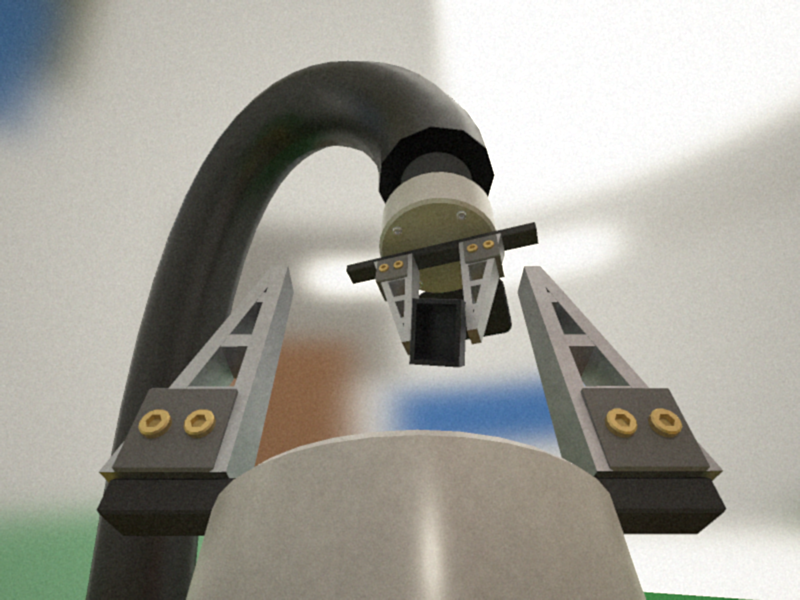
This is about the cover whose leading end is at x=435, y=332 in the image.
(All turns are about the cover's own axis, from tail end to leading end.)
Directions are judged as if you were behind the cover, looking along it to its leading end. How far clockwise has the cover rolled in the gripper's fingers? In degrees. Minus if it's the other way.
-13
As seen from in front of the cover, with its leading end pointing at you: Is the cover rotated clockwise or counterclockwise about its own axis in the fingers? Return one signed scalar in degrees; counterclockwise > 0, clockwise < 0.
-13
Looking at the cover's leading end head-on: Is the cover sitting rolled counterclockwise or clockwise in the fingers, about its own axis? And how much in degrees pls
clockwise, 13°
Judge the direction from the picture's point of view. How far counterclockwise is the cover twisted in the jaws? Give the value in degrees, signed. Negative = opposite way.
-13
